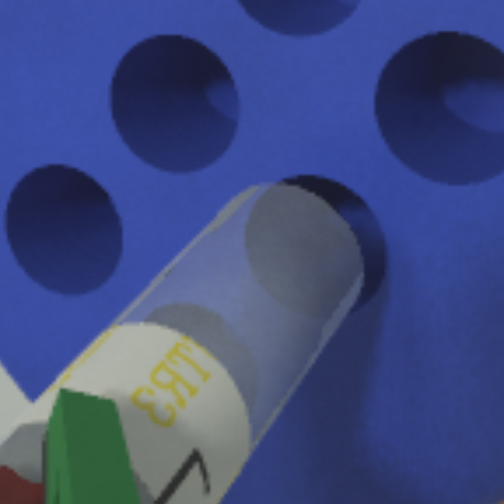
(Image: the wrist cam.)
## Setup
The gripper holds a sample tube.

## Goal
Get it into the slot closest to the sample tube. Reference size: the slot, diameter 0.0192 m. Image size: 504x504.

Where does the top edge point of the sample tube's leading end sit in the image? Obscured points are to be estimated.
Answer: x=288, y=187
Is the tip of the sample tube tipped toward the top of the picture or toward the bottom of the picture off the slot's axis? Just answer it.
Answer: up
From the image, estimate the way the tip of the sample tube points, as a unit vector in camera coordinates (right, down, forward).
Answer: [0.49, -0.27, 0.83]
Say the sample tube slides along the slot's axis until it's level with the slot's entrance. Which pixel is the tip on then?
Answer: x=326, y=220
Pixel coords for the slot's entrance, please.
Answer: x=314, y=247
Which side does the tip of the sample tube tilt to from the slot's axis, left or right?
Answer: right
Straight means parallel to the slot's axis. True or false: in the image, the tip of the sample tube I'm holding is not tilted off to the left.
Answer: True
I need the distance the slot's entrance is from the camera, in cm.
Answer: 17.9 cm
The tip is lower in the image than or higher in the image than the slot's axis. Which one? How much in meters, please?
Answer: higher, 0.0038 m
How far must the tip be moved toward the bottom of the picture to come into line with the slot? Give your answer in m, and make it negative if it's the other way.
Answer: +0.0038
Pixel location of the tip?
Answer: x=291, y=251
